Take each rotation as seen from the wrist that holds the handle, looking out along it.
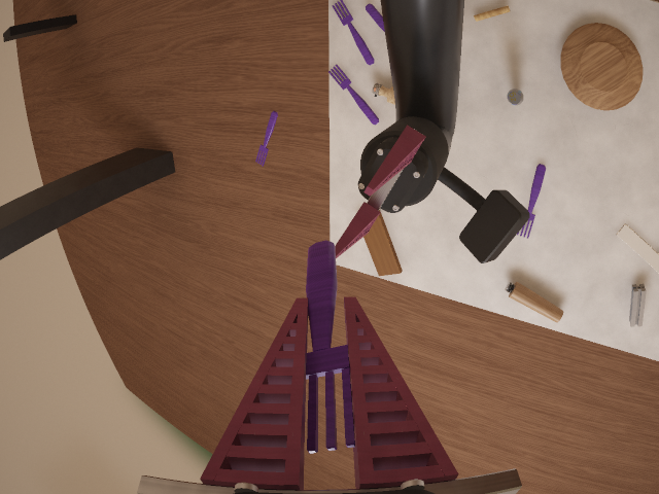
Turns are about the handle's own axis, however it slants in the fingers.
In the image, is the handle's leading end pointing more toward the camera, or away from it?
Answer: Away
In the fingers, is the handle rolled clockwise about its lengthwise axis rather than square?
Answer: No
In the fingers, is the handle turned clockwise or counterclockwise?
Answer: Counterclockwise
